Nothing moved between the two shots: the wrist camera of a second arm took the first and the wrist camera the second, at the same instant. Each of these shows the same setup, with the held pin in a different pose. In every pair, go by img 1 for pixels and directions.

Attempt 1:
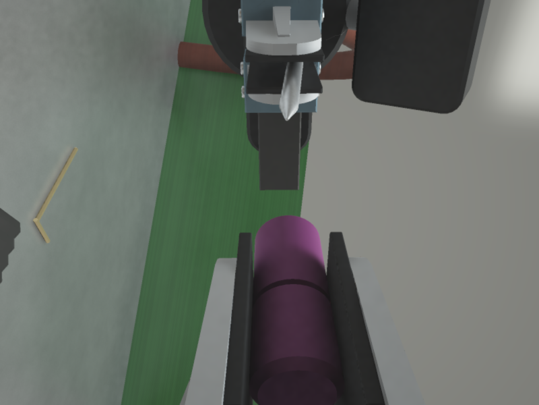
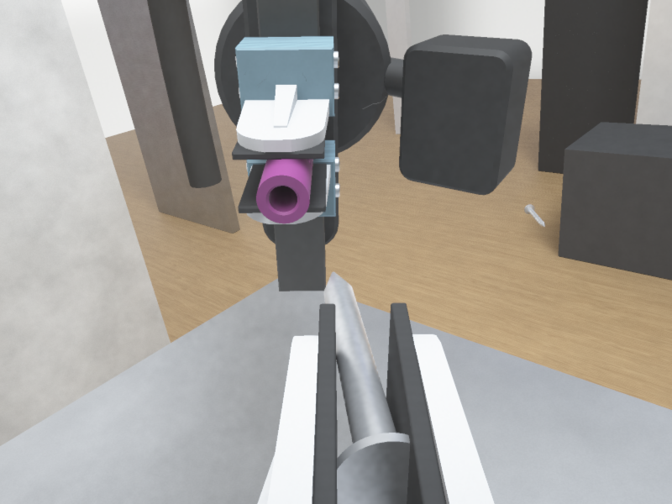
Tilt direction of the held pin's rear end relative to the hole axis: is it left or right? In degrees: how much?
right, 7 degrees

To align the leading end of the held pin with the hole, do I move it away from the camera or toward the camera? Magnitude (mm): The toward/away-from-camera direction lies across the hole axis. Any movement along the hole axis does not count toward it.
away, 10.1 mm
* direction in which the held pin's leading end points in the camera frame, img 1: [-0.10, 0.62, -0.78]

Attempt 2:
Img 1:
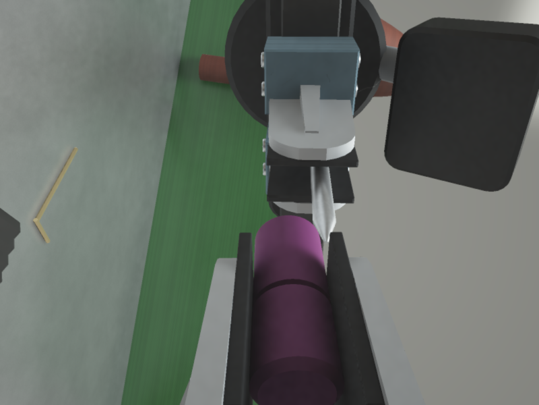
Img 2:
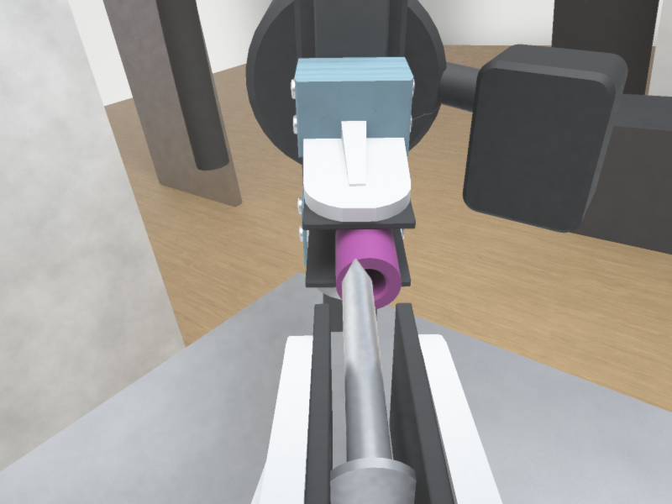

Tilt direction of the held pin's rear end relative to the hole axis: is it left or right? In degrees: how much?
right, 3 degrees

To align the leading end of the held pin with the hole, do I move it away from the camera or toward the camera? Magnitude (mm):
toward, 3.3 mm
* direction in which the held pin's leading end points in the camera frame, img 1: [-0.05, 0.53, -0.85]

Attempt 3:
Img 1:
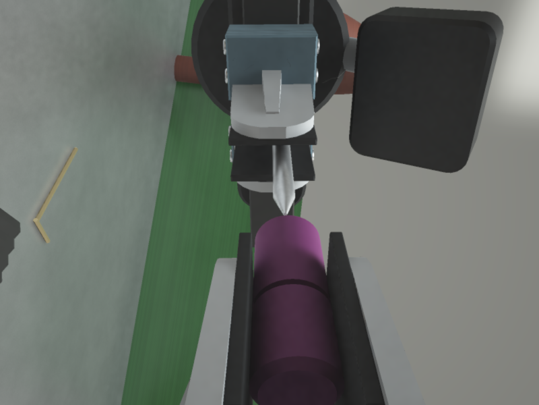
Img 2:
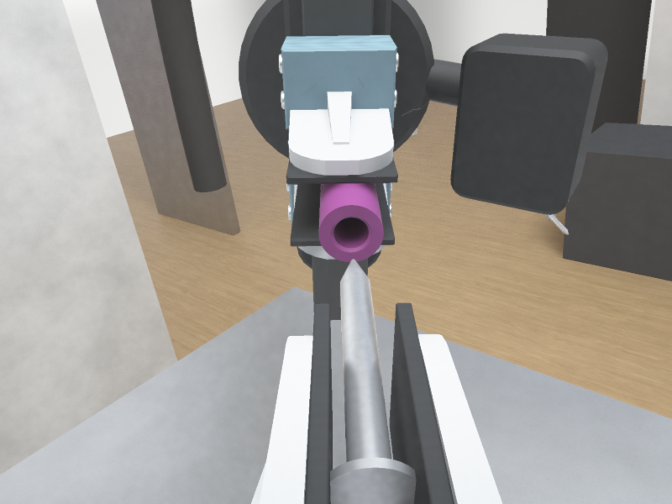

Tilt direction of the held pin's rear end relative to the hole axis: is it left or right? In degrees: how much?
0 degrees

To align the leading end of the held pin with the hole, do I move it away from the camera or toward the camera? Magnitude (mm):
0.0 mm
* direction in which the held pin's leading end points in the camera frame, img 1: [0.00, 0.53, -0.85]

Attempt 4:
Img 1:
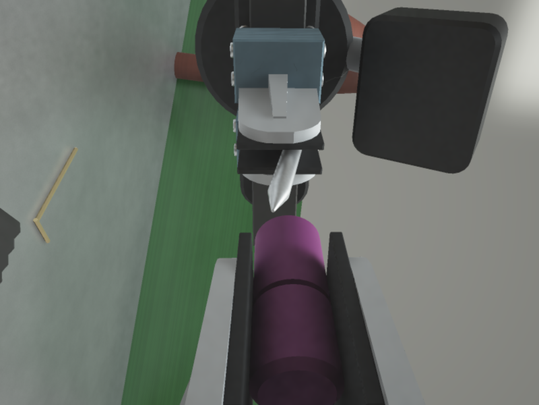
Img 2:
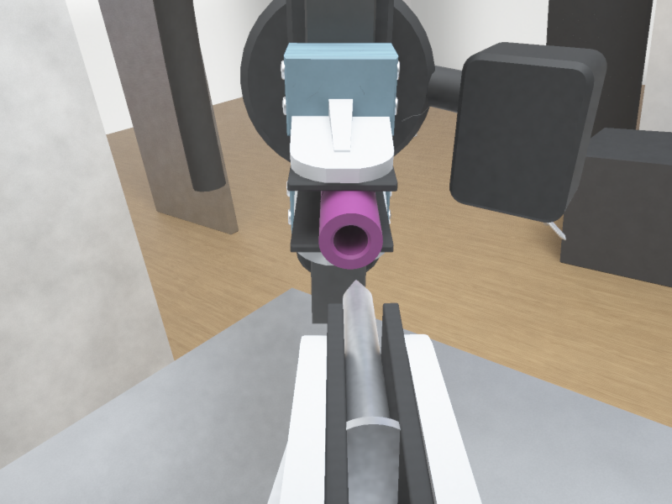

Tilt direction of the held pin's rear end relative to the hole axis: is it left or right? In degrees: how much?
right, 10 degrees

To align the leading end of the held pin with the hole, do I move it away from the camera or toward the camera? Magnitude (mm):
away, 0.7 mm
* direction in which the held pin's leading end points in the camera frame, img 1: [-0.18, 0.51, -0.84]

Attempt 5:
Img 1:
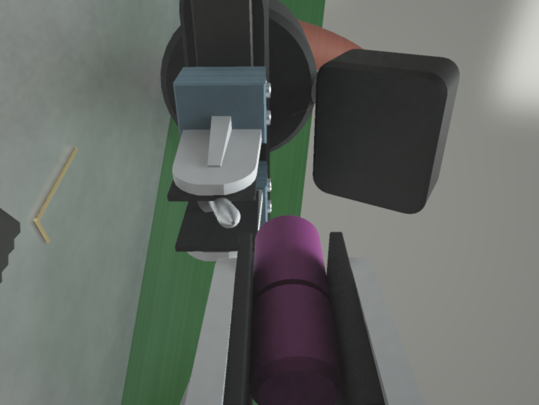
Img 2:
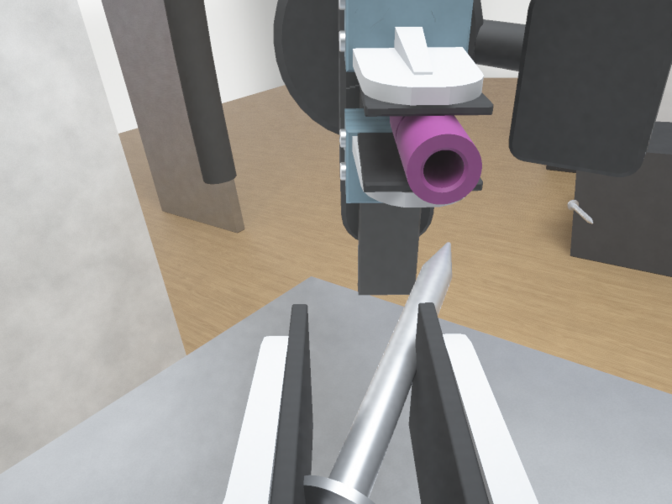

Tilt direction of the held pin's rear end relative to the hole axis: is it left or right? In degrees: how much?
left, 11 degrees

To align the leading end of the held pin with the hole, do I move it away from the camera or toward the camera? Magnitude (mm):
away, 0.2 mm
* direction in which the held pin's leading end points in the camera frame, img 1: [0.21, 0.13, -0.97]
